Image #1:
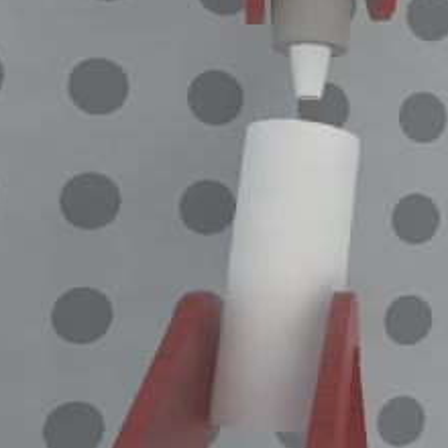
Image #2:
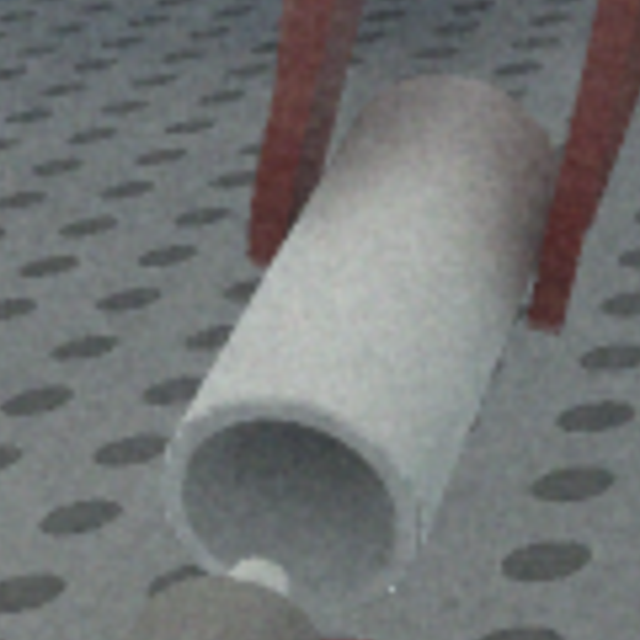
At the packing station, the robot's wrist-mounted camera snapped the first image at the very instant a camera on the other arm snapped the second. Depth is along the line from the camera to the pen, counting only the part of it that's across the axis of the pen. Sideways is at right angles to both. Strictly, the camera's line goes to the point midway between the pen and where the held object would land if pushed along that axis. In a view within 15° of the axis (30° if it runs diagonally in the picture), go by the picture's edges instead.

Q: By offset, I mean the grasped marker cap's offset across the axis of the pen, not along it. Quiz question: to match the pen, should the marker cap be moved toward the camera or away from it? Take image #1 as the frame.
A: Away from it
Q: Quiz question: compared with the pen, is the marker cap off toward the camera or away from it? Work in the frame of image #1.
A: Toward it
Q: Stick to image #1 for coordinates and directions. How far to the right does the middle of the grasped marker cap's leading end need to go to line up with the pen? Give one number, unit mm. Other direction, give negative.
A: 1
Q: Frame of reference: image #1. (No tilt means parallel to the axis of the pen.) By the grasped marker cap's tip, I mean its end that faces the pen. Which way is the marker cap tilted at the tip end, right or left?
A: Right
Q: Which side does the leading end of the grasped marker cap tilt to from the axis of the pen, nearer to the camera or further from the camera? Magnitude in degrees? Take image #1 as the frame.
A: Further, 5.0°
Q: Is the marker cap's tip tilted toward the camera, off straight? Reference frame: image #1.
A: No.
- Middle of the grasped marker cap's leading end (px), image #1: (304, 134)
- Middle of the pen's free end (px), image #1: (308, 97)
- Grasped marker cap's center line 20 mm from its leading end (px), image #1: (288, 266)
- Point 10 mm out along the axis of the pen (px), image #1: (306, 162)
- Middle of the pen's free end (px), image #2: (258, 585)
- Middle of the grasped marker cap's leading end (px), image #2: (289, 510)
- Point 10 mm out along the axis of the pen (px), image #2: (293, 496)
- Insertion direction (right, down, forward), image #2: [-0.10, 0.47, -0.88]
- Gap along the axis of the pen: 6 mm
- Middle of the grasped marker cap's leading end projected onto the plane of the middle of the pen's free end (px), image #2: (268, 565)
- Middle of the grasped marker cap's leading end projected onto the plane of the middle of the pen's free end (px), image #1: (305, 95)
